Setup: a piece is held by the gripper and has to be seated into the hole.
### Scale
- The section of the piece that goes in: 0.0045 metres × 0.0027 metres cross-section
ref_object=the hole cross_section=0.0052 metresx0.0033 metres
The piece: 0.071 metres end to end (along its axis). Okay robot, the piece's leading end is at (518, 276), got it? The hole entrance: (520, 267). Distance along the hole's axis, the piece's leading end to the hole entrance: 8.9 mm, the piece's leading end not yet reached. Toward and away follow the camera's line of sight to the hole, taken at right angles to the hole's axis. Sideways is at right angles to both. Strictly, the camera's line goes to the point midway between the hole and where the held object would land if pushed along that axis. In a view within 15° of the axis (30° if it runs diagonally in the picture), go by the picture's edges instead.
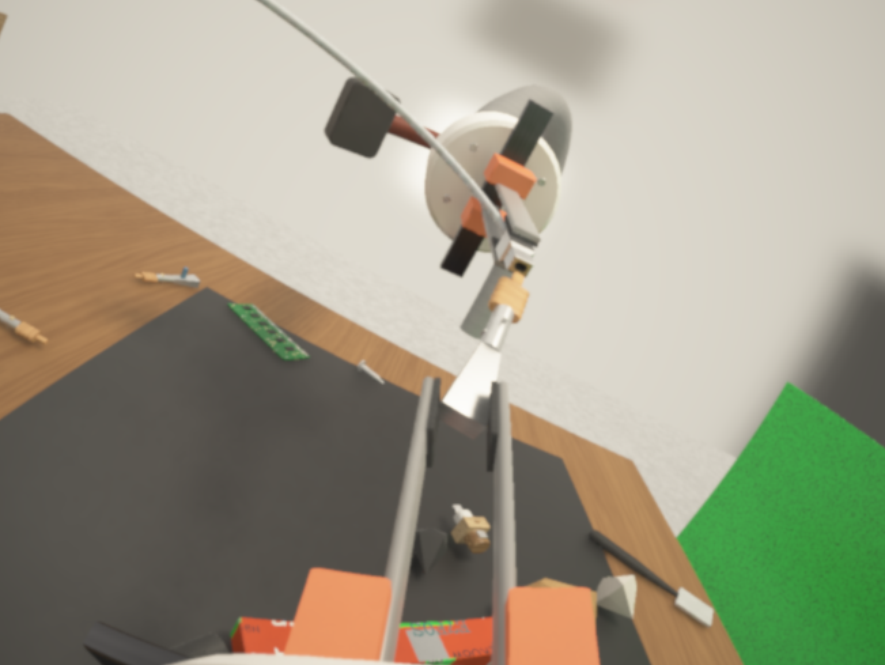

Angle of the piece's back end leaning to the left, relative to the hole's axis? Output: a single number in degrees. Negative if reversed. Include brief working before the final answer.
Tip at (518, 276)
50 mm back along its center line: (480, 369)
If it were straight, that would be at (543, 353)
The difference has a component of 65.2 px to the left
At about 3.53 px/mm, that's 65.2 / 3.53 = 18.5 mm
Its back end leans asin(18.5 / 50) = 22° that way, so its tip points to the right
=> 22
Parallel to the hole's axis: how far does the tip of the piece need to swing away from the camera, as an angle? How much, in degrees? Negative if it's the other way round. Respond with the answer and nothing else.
1
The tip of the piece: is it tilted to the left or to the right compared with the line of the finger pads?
right
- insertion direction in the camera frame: [0.01, -0.41, 0.91]
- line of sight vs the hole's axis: 26°
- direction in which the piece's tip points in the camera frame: [0.34, -0.52, 0.78]
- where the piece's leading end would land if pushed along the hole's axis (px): (515, 266)
